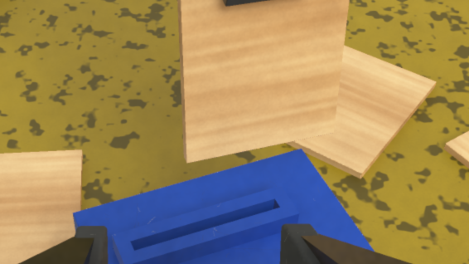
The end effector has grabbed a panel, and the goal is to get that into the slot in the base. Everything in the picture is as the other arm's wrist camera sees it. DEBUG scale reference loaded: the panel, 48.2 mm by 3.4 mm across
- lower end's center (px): (259, 145)
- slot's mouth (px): (206, 224)
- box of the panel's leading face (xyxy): [183, 127, 333, 163]
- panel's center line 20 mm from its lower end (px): (261, 89)
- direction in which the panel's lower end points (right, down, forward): [0.07, 0.76, 0.65]
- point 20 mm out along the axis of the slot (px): (208, 179)
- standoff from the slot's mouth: 14.2 mm
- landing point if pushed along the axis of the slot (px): (255, 176)

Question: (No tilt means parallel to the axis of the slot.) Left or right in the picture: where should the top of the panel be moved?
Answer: Right

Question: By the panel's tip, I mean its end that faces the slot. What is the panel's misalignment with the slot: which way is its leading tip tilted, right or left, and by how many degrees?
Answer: Right, 3 degrees

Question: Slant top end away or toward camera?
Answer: toward

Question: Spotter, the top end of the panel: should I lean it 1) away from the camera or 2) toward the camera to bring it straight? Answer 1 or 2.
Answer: 2

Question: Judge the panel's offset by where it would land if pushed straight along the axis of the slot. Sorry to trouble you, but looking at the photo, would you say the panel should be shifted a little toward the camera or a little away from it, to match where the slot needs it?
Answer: toward

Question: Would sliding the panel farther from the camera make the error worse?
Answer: Yes

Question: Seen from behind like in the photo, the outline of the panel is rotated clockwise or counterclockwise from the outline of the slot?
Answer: clockwise

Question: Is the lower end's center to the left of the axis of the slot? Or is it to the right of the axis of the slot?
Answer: right
